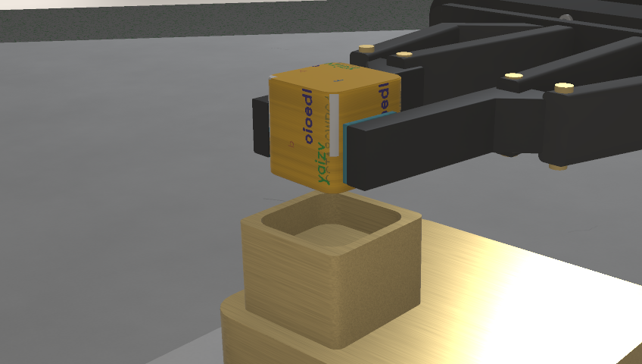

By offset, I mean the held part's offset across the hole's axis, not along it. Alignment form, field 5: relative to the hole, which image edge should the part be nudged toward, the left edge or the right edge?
Left edge

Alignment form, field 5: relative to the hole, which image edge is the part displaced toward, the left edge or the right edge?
Right edge

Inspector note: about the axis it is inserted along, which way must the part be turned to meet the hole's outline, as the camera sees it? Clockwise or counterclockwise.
counterclockwise

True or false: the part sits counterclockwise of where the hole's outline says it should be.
False.

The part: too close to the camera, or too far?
Too far

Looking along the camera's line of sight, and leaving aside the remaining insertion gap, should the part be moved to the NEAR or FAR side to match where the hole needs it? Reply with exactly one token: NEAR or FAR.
NEAR

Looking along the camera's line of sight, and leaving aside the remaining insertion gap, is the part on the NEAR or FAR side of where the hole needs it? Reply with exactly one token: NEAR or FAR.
FAR
